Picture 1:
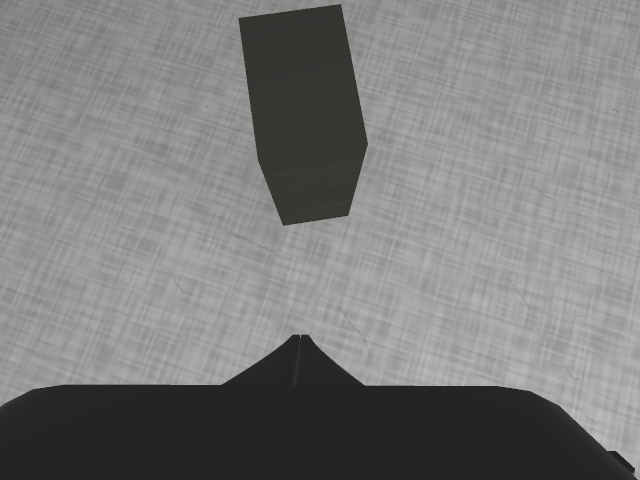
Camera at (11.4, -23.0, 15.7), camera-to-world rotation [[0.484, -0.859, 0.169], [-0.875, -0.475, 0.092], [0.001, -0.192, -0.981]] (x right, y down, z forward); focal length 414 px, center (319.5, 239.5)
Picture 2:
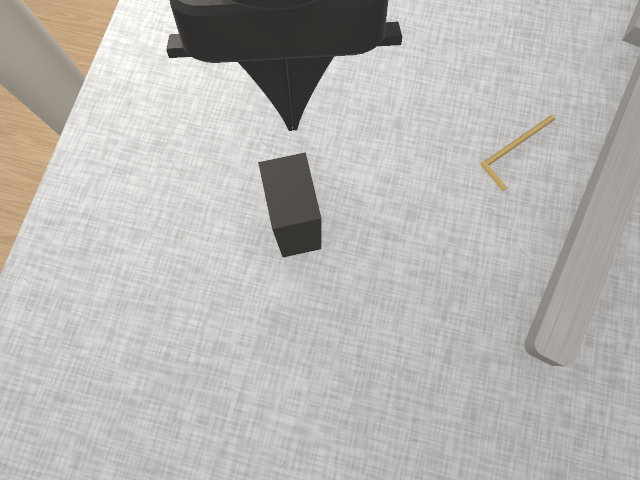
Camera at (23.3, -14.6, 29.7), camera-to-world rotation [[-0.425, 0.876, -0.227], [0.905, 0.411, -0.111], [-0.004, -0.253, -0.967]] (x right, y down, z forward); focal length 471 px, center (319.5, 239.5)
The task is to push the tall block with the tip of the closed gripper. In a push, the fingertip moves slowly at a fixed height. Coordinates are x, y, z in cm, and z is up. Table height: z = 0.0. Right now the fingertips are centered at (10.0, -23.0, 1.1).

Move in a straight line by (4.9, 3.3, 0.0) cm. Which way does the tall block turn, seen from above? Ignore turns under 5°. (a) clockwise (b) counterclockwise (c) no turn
a

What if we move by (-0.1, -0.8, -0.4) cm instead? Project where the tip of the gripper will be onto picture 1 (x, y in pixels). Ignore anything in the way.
(320, 371)
